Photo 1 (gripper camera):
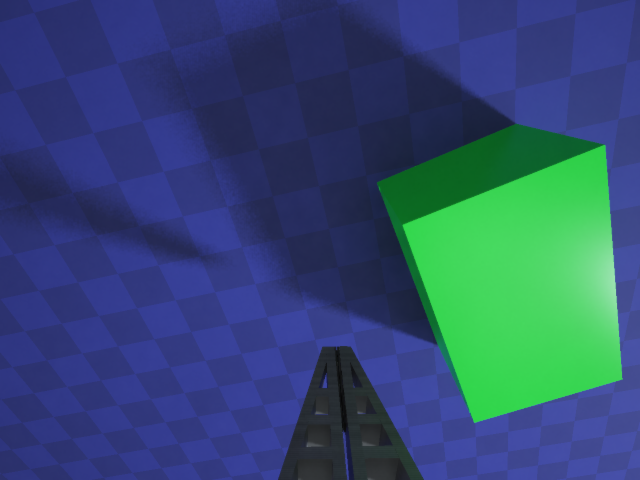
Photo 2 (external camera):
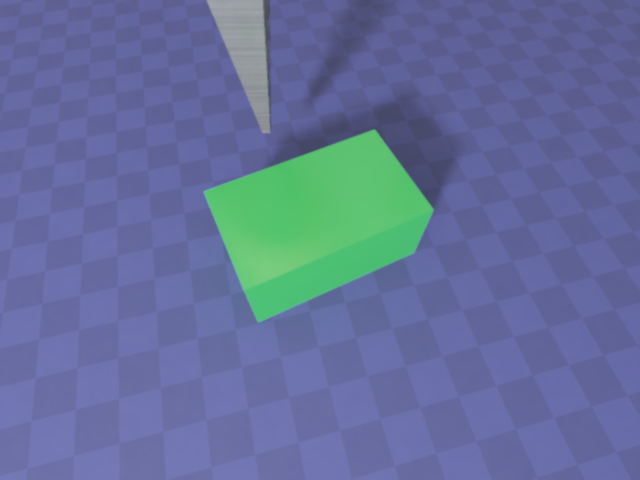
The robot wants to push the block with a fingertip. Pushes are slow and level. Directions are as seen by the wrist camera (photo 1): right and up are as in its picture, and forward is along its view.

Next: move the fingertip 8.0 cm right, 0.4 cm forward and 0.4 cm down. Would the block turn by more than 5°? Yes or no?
Yes

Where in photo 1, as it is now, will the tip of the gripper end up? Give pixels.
(533, 357)

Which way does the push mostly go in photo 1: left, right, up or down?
right
